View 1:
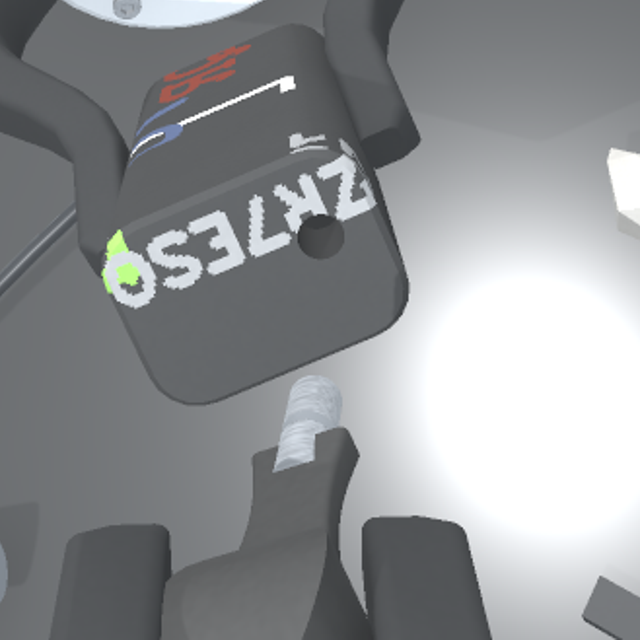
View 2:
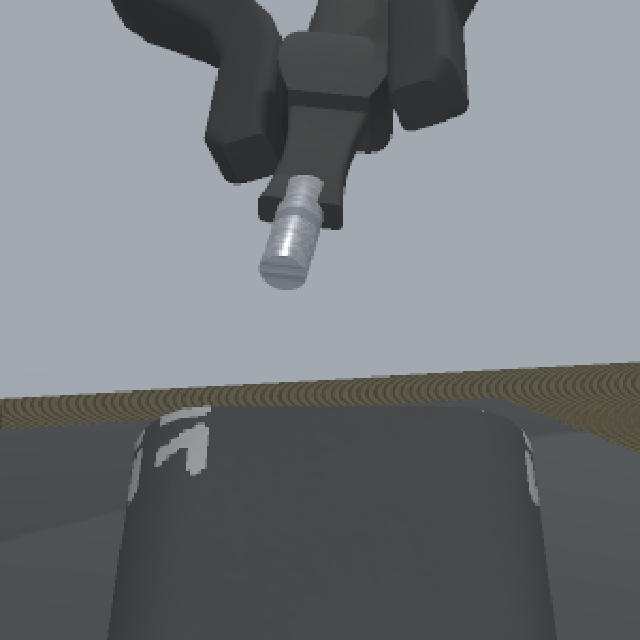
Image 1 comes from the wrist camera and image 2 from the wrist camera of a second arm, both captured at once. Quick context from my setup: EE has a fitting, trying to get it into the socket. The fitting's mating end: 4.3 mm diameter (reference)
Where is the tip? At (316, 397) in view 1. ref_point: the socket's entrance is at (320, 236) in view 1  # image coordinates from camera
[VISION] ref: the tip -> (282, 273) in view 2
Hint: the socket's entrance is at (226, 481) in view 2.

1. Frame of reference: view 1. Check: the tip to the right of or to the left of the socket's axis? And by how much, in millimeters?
2.3 mm left
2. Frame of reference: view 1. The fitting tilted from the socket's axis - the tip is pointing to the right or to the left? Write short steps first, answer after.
Tip at (316, 397)
20 mm back along its center line: (286, 564)
If it were straight, that would be at (332, 548)
The difference has a component of 48.5 px to the left
At about 15.19 px/mm, that's 48.5 / 15.19 = 3.2 mm
Its tail end leans asin(3.2 / 20) = 9° that way, so its tip points to the right
Answer: Right
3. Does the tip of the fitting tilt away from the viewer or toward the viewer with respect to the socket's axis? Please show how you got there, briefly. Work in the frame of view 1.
Tip at (316, 397)
20 mm back along its center line: (286, 564)
If it were straight, that would be at (332, 548)
The difference has a component of 13.3 px away from the viewer
At about 13.98 px/mm, that's 13.3 / 13.98 = 1.0 mm
Its tail end leans asin(1.0 / 20) = 3° that way, so its tip points toward the viewer
Answer: Toward
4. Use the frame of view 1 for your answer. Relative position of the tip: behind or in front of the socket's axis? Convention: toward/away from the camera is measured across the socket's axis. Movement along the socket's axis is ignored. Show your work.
View 1: tip at (316, 397), socket at (320, 236)
View 2: tip at (282, 273), socket at (226, 481)
Let g be the gap along the axis, d the offset away from view 1's camera, and s the offset to the right in view 1
s ≈ -2.3 mm
In view 1 it looks 12.4 mm out along the axis: 0.37 g + 0.93 d + 0.02 s = 12.4
In view 2 it looks 17.8 mm out along the axis: 0.78 g - 0.59 d - 0.23 s = 17.8
Solving: g = 24.8 mm, d = 3.5 mm
Answer: Behind
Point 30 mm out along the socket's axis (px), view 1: (343, 384)
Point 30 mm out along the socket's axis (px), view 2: (248, 211)
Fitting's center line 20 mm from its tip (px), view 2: (323, 135)
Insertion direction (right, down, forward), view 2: [0.01, 0.60, -0.80]
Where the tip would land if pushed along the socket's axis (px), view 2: (271, 506)
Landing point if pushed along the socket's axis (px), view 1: (302, 273)
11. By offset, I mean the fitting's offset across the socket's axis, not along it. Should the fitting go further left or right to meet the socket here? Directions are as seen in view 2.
left
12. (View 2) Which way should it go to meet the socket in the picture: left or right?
Left
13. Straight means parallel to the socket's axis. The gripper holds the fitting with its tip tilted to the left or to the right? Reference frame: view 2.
The tip is tilted to the left.
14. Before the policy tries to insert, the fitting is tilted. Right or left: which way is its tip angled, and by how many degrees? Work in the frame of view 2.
Left, 10 degrees
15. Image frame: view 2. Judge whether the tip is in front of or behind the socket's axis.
Behind
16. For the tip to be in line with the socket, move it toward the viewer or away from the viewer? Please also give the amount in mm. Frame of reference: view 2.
2.5 mm toward
